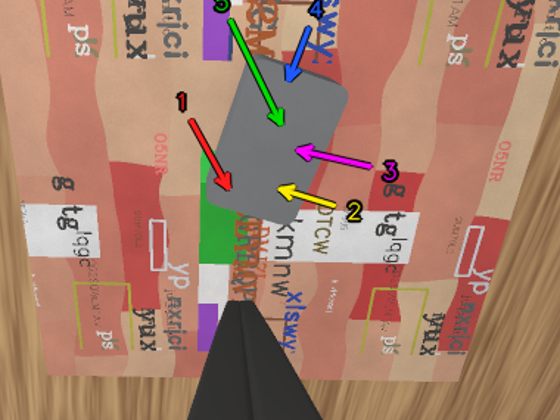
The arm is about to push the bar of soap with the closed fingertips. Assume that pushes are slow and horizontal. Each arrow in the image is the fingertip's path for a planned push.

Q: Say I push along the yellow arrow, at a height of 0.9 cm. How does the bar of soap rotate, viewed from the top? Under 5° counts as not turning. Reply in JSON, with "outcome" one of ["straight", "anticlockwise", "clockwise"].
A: {"outcome": "clockwise"}
